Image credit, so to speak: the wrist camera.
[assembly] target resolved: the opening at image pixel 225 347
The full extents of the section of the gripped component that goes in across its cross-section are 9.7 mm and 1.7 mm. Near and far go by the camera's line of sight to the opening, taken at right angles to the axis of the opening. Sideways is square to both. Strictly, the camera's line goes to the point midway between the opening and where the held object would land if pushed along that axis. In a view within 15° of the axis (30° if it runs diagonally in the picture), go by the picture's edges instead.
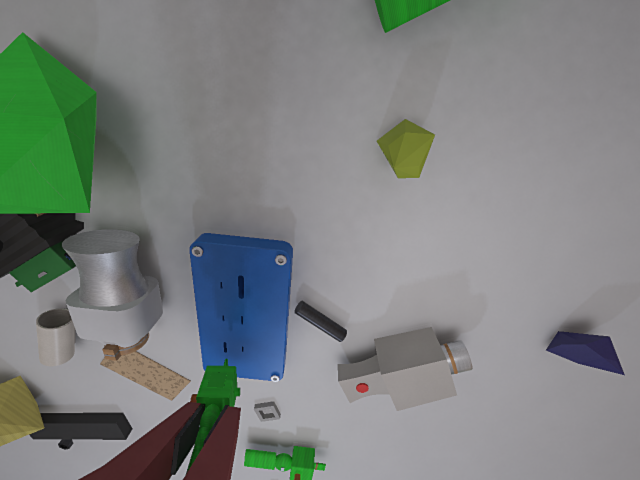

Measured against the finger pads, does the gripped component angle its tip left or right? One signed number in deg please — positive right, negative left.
-6

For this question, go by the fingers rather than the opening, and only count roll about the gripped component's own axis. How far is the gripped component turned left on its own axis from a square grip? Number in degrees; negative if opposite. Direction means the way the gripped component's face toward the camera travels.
0

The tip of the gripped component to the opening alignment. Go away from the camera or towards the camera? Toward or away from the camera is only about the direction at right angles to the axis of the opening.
Away
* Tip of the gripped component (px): [226, 363]
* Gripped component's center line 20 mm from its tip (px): [218, 393]
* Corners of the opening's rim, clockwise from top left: [223, 341], [226, 342], [227, 352], [224, 352]
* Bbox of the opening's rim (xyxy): [223, 341, 227, 352]
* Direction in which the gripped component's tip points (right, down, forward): [-0.04, -0.48, 0.87]
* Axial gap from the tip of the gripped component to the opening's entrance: 12.9 mm
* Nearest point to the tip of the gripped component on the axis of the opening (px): [218, 363]
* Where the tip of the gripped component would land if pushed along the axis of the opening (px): [232, 347]
